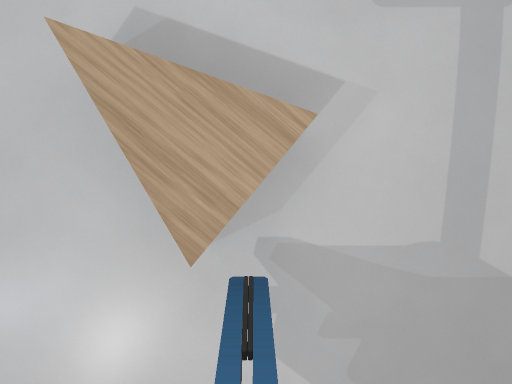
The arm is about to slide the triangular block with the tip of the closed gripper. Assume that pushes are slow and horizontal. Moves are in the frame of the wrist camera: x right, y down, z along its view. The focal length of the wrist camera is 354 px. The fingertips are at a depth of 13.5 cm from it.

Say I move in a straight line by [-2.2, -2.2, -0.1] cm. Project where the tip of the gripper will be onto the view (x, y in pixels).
[189, 222]

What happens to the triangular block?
It slides, and turns clockwise by about 15° (seen from above).
